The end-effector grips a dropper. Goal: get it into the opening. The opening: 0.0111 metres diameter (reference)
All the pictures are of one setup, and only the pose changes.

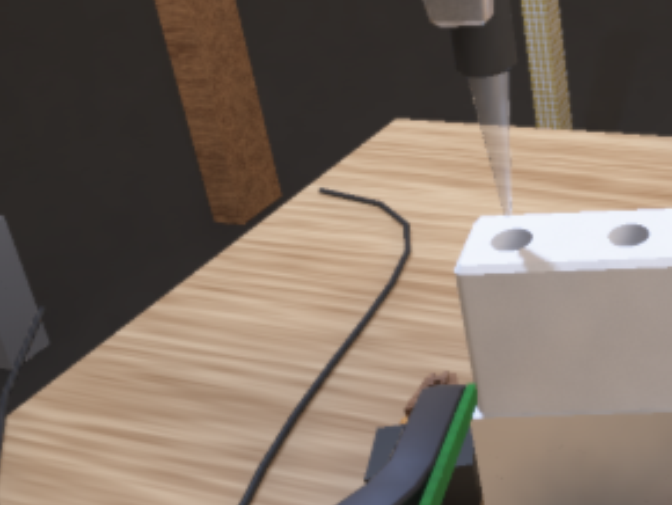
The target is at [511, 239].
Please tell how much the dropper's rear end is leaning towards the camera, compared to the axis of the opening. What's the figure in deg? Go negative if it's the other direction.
0
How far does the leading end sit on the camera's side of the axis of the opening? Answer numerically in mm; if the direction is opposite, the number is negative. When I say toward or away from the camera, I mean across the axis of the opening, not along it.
0.2
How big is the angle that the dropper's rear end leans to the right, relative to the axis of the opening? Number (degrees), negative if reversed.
0
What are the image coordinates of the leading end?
[507, 215]
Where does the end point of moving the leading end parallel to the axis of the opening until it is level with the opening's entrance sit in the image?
[511, 240]

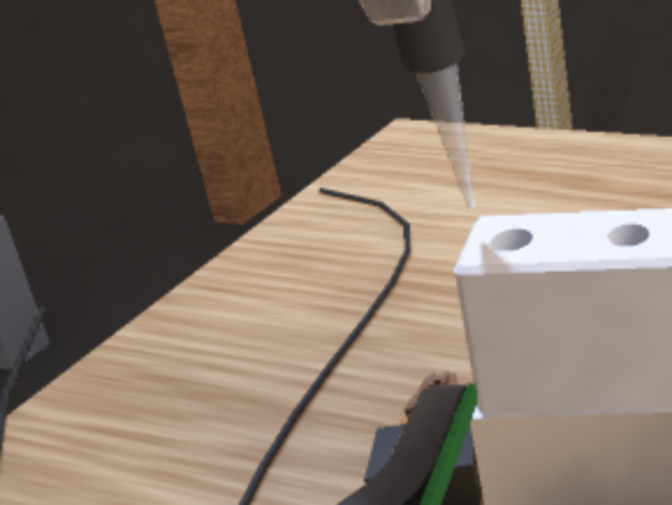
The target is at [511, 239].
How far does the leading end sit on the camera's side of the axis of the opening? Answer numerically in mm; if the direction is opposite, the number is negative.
-4.9
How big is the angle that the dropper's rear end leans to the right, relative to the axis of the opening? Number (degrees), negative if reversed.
-4
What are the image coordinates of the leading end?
[471, 207]
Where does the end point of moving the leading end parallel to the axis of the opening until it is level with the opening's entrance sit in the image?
[475, 236]

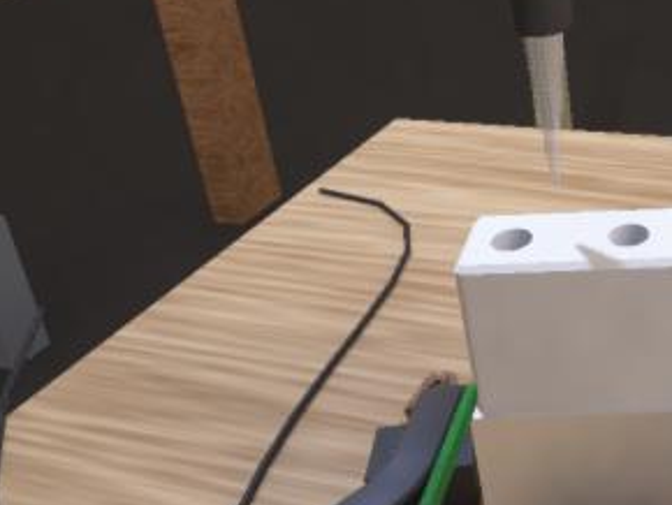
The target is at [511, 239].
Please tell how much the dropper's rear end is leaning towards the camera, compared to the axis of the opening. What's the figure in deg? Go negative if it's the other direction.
-2
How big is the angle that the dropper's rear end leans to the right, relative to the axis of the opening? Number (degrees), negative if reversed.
2
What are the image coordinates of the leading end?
[555, 182]
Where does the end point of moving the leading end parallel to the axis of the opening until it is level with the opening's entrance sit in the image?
[561, 232]

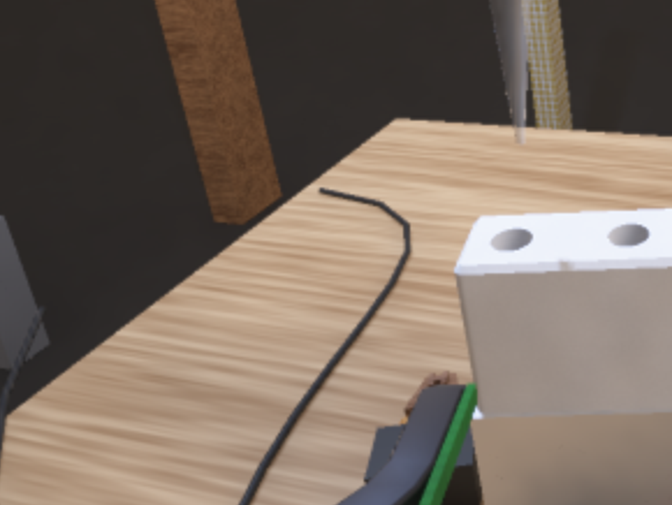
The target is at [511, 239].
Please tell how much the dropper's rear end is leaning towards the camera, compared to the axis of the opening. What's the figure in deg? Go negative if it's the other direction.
1
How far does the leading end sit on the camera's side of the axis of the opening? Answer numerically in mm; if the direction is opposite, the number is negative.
-0.1
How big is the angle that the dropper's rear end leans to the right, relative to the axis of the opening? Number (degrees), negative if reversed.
3
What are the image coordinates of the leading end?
[520, 142]
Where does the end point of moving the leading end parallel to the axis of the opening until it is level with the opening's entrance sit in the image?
[532, 235]

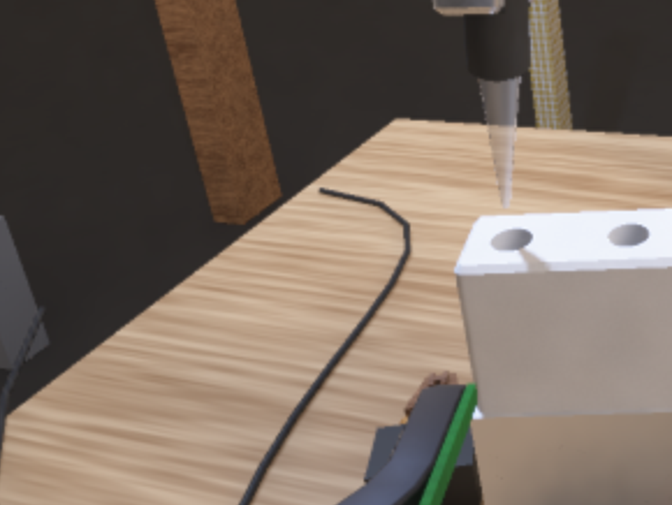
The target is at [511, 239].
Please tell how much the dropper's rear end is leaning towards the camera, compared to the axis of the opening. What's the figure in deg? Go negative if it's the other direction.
10
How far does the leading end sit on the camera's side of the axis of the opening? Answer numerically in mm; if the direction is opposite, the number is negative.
-0.1
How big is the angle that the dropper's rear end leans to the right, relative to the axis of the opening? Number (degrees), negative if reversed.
4
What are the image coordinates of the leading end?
[505, 206]
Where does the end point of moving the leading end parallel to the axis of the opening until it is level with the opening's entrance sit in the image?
[510, 239]

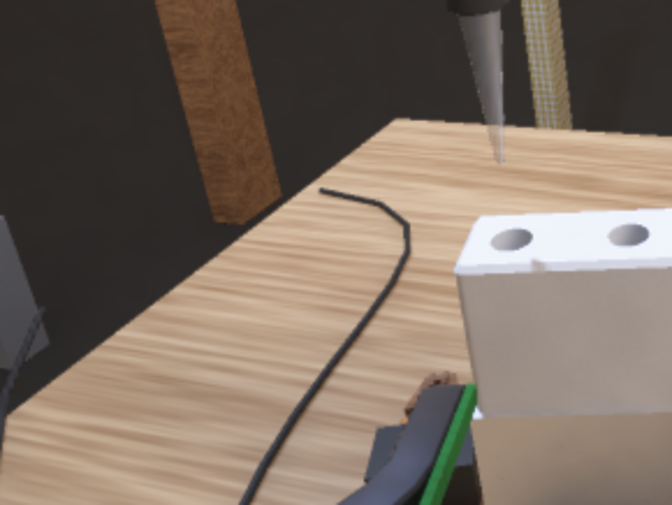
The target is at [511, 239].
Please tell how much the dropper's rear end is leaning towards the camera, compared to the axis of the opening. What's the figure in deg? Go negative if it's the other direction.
0
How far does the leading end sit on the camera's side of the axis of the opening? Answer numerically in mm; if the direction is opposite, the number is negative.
0.0
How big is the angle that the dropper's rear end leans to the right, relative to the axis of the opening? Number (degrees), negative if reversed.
0
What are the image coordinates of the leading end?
[500, 162]
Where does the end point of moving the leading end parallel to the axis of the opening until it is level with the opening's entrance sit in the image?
[511, 239]

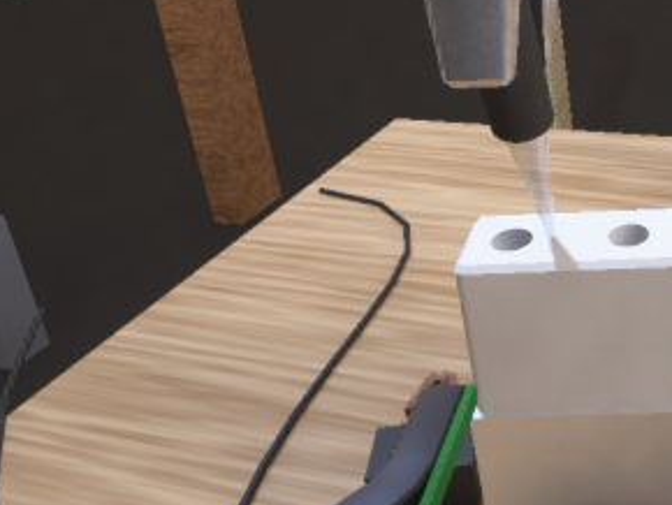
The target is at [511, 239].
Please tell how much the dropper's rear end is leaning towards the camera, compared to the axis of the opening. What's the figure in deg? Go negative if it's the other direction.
19
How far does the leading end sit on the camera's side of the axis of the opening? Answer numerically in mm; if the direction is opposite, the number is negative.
2.4
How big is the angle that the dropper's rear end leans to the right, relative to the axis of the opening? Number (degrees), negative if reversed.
-5
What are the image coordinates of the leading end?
[551, 236]
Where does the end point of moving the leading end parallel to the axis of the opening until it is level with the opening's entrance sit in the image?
[552, 237]

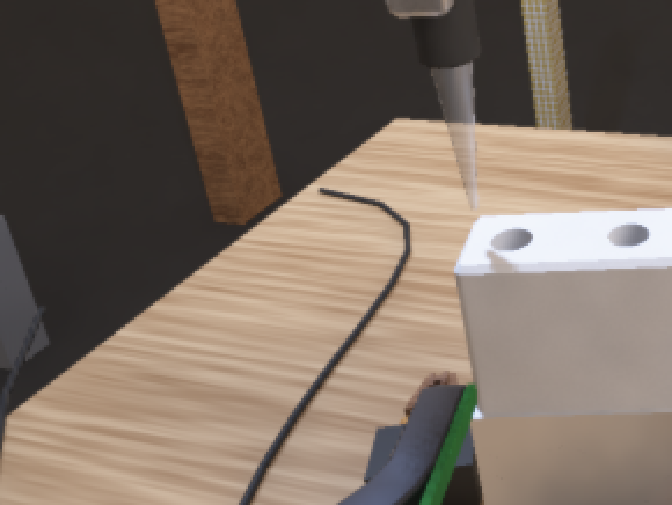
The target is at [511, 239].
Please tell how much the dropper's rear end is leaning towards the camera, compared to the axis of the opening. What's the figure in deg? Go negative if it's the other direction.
0
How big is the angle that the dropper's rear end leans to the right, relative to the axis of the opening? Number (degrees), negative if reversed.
0
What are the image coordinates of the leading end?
[474, 207]
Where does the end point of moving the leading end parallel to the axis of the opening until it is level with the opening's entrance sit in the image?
[479, 242]
